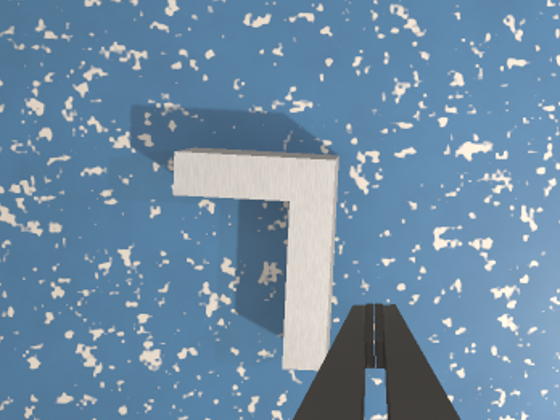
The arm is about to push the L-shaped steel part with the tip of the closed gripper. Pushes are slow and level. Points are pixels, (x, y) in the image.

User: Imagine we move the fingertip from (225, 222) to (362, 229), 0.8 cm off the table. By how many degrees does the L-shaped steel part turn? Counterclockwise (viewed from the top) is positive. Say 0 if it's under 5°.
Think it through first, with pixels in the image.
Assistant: In the image, it goes mostly right.
The center of mass is at (286, 228). Projected to the push's height, it's at (289, 225).
The push's line passes through the center of mass.
Pushing right, through the center of mass, slides it with almost no turn.
Answer: 0
